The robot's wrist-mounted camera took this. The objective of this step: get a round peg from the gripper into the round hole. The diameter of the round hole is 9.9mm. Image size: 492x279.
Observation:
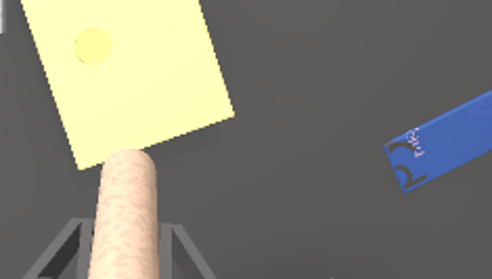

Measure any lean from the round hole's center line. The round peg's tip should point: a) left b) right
a

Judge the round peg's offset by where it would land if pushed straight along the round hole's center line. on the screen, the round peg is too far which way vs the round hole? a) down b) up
a

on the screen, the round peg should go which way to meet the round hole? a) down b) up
b

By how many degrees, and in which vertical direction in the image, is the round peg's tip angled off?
5° up

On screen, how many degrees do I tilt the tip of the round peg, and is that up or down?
5°, down

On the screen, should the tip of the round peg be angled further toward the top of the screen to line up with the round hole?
No
